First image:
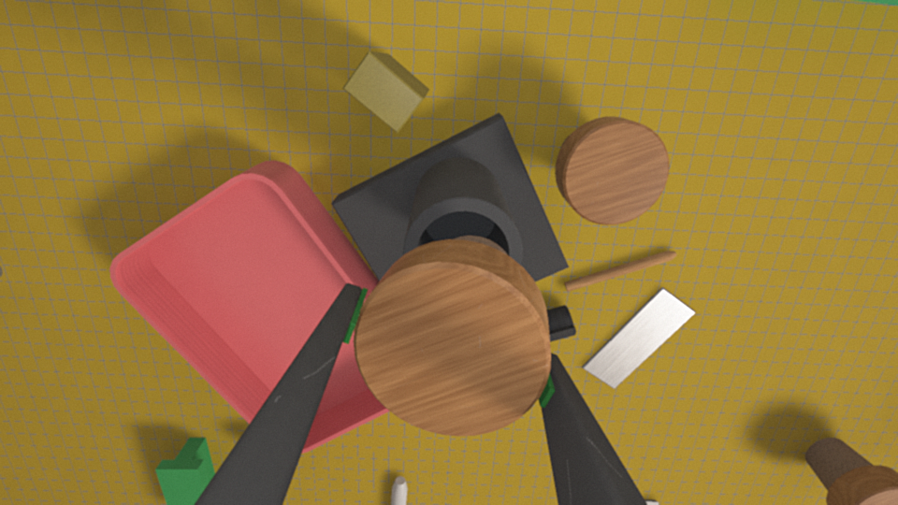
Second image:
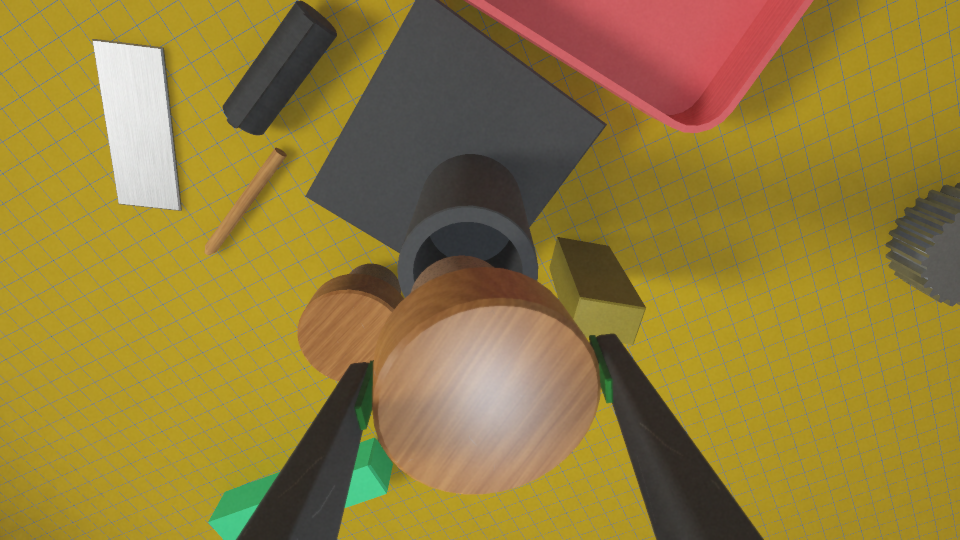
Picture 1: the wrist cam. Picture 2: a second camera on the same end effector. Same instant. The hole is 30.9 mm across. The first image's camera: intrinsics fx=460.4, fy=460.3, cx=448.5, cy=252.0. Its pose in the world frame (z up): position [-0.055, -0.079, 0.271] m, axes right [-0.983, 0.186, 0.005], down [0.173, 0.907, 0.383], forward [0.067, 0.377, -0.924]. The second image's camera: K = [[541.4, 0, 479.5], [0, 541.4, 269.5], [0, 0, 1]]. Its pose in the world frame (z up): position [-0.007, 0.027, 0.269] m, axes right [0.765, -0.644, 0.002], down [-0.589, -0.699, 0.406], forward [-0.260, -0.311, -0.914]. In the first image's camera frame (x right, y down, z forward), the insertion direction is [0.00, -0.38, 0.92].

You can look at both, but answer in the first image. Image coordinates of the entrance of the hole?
(462, 255)

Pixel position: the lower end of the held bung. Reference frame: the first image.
(471, 276)

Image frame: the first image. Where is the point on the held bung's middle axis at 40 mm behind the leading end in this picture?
(451, 345)

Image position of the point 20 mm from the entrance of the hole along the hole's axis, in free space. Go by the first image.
(465, 282)

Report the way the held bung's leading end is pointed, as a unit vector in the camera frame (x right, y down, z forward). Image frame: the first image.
[0.16, -0.33, 0.93]

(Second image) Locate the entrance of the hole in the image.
(467, 273)

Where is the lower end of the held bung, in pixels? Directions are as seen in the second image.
(459, 302)

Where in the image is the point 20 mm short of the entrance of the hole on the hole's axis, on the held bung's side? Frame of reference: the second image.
(466, 307)

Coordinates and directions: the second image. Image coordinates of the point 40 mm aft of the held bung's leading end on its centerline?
(486, 391)

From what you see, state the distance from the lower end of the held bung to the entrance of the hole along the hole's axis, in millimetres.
15.5 mm

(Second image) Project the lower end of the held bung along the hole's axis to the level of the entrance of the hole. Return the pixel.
(461, 276)

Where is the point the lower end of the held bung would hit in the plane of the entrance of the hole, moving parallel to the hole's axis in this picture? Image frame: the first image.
(469, 256)

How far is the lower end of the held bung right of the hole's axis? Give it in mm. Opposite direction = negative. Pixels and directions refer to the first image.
2.1

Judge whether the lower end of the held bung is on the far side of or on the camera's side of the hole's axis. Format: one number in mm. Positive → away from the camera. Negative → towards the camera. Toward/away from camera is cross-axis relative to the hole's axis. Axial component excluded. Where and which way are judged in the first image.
0.4

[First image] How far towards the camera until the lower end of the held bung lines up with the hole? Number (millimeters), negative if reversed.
0.4

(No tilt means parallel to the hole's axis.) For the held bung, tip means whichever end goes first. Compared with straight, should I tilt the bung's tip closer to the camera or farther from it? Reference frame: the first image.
Closer to the camera.

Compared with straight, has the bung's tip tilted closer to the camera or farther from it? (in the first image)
Farther from the camera.

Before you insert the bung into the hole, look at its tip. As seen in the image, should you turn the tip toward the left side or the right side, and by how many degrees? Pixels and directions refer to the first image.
The left side, 9 degrees

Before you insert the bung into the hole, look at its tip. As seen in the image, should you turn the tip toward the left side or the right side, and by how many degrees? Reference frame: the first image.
The left side, 9 degrees

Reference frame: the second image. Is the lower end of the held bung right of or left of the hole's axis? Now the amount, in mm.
Left, 1.9 mm

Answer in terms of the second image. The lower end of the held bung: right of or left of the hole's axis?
Left
